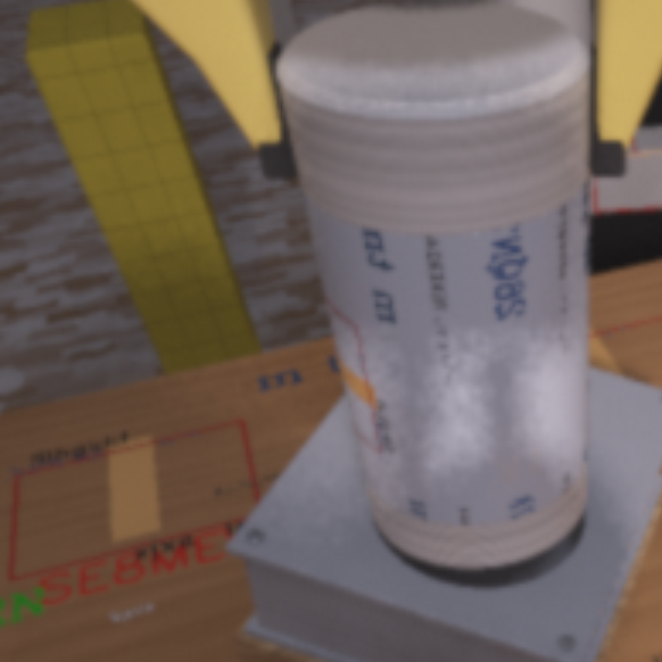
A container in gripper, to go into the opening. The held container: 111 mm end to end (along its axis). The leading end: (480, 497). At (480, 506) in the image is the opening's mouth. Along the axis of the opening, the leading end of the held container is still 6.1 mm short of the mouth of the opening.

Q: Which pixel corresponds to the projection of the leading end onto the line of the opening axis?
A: (481, 490)

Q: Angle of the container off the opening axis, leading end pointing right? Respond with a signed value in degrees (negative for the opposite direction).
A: 8

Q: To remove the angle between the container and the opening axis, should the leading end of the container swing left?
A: Yes

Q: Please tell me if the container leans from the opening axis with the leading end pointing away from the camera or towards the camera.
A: Towards

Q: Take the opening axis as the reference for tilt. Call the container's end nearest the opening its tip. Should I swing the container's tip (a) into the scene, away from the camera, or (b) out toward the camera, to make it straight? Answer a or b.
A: a

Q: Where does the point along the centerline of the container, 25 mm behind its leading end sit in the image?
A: (472, 421)

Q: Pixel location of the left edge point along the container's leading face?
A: (380, 498)

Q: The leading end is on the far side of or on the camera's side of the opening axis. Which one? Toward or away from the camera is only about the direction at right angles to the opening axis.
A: Camera's side

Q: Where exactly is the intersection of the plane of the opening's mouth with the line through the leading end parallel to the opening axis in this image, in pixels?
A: (478, 512)

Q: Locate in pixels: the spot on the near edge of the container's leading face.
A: (473, 567)

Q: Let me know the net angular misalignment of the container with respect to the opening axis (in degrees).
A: 9°
